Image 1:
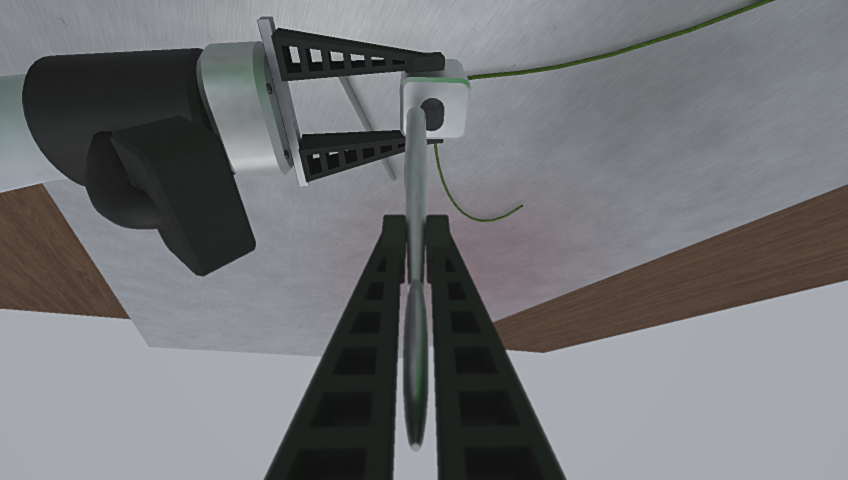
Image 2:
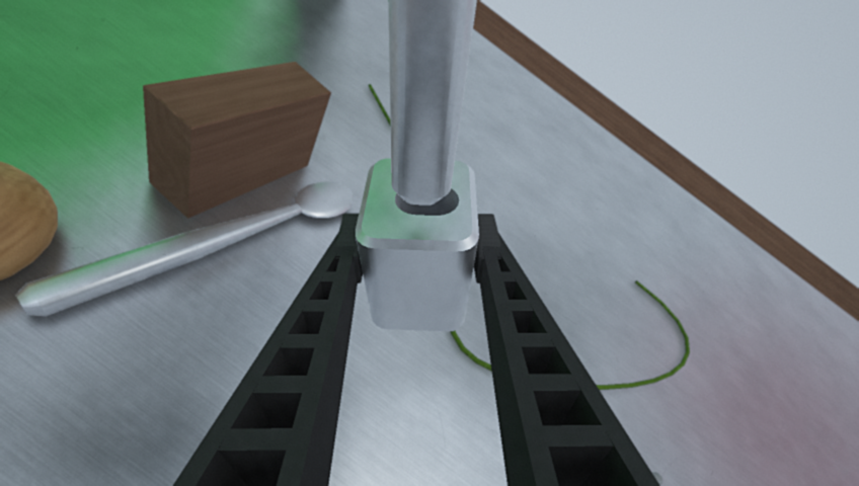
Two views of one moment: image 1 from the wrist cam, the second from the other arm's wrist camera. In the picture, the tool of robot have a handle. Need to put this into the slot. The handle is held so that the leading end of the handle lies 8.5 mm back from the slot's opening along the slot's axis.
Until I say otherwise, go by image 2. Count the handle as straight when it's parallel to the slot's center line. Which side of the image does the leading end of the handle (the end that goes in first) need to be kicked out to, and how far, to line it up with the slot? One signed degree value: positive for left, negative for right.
-3°

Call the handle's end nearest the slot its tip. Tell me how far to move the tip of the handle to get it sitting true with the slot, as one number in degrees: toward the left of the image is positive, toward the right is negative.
-3°

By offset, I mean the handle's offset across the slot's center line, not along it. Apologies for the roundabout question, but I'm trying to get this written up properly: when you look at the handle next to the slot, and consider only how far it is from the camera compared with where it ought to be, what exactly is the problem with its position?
It's too close to the camera

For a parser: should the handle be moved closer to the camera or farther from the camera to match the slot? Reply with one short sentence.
It should be moved farther from the camera.
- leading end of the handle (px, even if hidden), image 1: [416, 117]
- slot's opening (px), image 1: [432, 115]
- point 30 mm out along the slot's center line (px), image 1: [434, 136]
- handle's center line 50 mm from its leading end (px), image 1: [416, 165]
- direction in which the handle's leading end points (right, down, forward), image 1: [-0.02, -0.65, 0.76]
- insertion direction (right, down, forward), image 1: [-0.02, -0.61, 0.79]
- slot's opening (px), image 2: [427, 199]
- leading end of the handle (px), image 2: [420, 196]
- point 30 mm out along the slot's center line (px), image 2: [428, 98]
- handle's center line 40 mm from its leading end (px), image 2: [430, 23]
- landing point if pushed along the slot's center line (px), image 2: [420, 220]
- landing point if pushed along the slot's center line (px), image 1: [416, 112]
